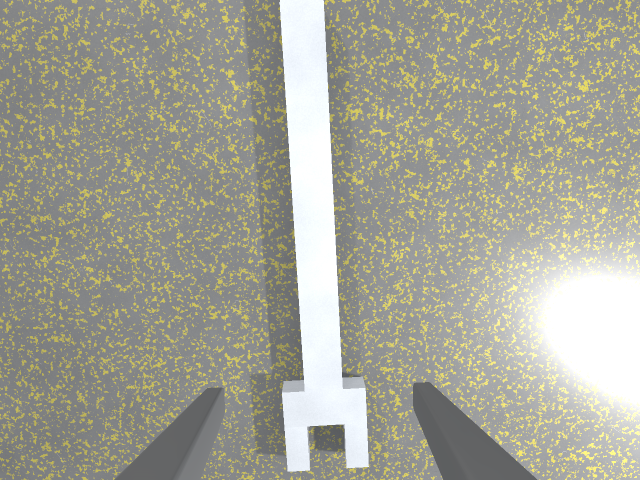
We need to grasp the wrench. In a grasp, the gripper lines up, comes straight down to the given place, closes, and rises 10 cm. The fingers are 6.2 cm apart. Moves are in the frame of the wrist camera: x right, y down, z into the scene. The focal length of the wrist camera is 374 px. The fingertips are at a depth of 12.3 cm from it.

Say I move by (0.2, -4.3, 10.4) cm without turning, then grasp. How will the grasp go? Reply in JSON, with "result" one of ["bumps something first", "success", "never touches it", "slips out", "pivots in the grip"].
{"result": "success"}

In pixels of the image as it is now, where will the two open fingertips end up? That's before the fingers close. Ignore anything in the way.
(271, 255) and (373, 253)

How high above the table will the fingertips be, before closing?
0.5 cm
